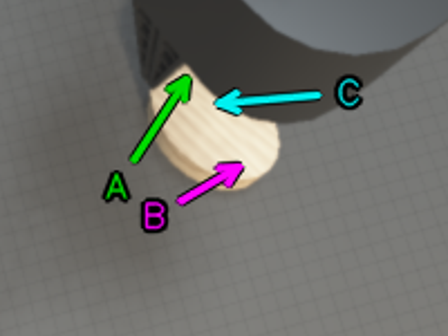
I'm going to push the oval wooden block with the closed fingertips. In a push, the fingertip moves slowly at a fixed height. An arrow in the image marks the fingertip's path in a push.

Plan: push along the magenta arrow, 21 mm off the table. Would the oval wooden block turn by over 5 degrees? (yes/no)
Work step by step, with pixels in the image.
The push goes from (180, 201) to (238, 166).
In the image, it goes mostly right.
The center of mass is at (209, 125).
The push's line passes below the center of mass.
Pushing right, below the center of mass, turns it counterclockwise.
Answer: yes
